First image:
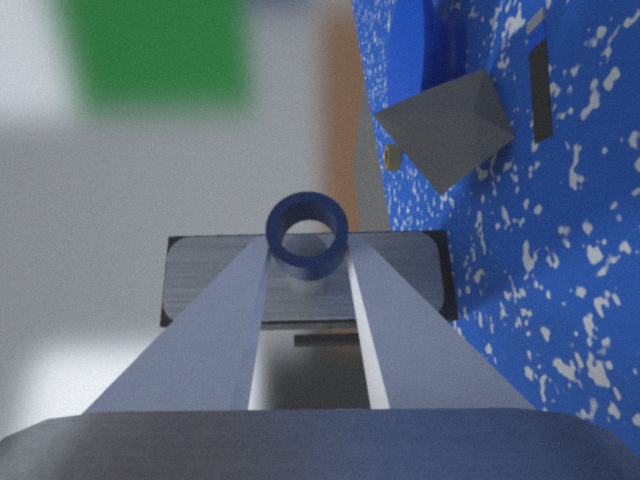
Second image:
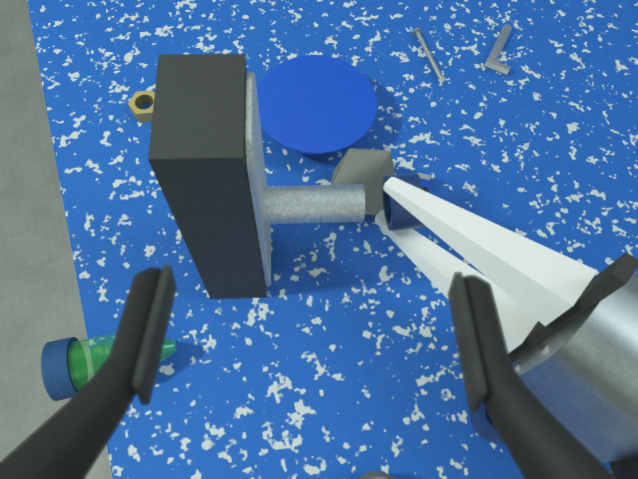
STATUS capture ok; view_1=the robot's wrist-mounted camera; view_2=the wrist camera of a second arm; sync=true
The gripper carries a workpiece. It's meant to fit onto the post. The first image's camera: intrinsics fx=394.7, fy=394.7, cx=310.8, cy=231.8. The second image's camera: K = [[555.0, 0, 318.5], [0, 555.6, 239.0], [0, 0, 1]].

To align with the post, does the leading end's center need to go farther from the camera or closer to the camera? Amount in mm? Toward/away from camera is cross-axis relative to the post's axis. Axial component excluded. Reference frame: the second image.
Closer, 2 mm
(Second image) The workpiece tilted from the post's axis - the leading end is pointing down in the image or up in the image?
Down
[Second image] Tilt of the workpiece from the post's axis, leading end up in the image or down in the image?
Down
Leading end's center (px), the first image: (309, 244)
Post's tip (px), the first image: (305, 255)
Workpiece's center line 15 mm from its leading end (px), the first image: (306, 229)
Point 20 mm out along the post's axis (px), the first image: (304, 239)
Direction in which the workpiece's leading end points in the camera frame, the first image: [0.04, 0.38, 0.92]
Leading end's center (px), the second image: (387, 203)
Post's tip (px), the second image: (362, 203)
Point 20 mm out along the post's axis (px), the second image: (402, 202)
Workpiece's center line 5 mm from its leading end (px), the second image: (397, 202)
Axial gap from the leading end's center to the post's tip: 13 mm
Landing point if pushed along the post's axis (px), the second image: (362, 204)
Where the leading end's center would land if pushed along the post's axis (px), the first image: (309, 254)
